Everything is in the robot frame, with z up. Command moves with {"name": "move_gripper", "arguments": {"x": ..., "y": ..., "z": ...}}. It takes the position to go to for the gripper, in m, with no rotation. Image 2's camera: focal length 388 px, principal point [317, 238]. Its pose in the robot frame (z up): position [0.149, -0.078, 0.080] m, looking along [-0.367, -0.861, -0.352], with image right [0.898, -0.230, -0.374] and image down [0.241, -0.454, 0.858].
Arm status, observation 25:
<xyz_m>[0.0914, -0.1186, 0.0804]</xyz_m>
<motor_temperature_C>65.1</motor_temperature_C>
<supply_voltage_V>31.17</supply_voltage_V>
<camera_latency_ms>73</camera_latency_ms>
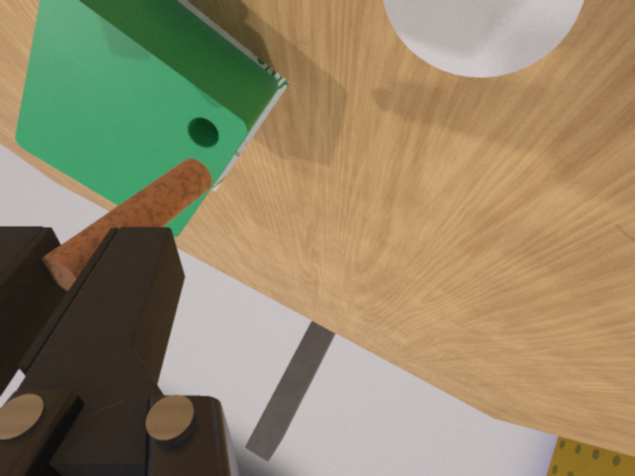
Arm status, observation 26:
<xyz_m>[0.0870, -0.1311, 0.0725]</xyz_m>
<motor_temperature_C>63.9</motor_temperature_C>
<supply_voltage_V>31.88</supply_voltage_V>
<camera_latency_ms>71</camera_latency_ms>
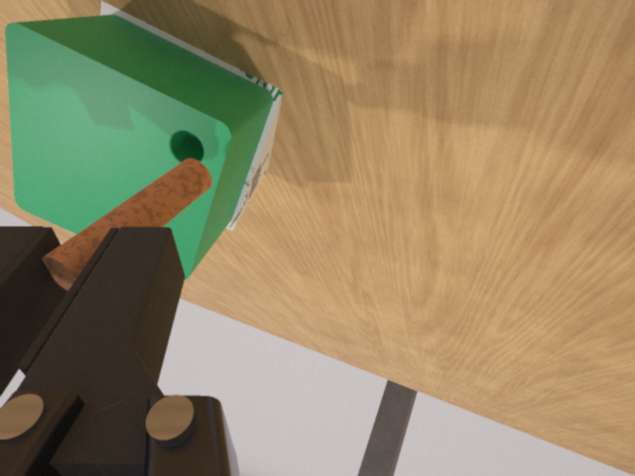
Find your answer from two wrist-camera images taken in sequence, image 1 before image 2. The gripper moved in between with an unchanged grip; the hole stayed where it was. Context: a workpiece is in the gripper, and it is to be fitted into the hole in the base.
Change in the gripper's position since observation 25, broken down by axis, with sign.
[-0.0044, -0.0125, -0.0079]
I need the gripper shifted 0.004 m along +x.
{"name": "move_gripper", "arguments": {"x": 0.0910, "y": -0.1311, "z": 0.0725}}
